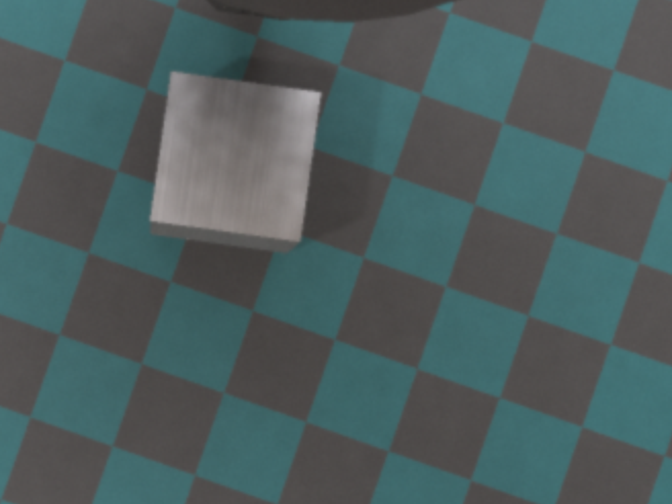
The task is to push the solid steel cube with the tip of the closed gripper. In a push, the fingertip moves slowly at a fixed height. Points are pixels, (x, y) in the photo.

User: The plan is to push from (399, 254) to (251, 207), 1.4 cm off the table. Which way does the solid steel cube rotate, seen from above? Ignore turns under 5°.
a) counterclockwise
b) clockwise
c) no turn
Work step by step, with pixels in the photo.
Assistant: In the photo, it goes mostly left.
The center of mass is at (231, 166).
The push's line passes below the center of mass.
Pushing left, below the center of mass, turns it clockwise.
Answer: b
